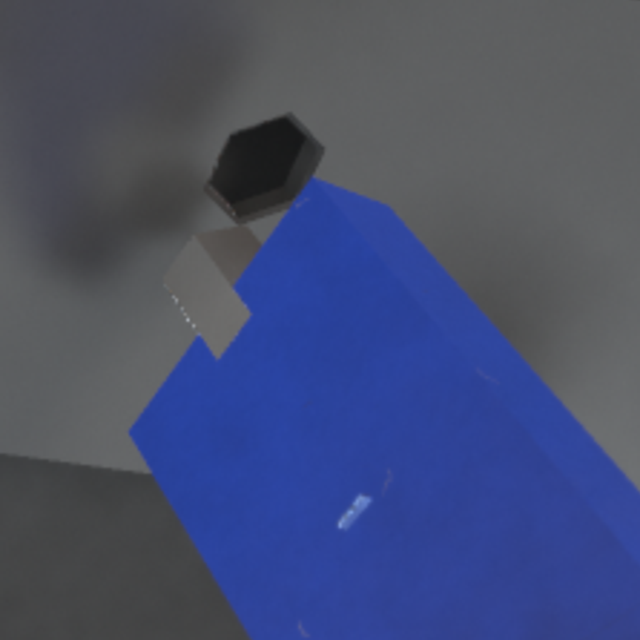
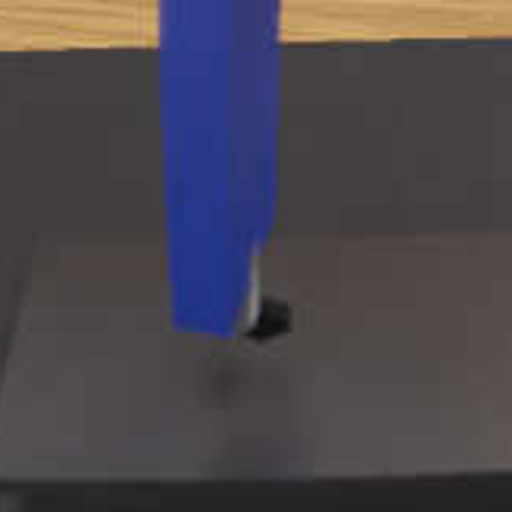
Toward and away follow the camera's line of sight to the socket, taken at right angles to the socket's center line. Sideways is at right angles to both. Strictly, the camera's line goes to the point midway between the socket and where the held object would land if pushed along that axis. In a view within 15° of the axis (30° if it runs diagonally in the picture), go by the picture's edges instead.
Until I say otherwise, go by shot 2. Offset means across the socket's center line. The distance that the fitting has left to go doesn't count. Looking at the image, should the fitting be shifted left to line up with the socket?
No

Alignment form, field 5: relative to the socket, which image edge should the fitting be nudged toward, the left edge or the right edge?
Right edge

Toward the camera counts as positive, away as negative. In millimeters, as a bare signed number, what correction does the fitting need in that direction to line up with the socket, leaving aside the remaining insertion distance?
-4.2

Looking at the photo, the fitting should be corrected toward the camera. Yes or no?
No

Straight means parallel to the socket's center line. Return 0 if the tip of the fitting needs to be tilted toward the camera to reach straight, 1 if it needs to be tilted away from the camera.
0

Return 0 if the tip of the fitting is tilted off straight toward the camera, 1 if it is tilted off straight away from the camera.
1

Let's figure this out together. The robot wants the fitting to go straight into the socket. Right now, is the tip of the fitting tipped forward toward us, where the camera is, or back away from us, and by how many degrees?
Back away from us, 3 degrees.

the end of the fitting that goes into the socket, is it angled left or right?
left

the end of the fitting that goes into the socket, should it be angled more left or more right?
right

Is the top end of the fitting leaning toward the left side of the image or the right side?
Right side

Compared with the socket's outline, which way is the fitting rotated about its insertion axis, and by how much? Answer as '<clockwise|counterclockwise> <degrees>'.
clockwise 12

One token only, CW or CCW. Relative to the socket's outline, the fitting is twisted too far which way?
CW
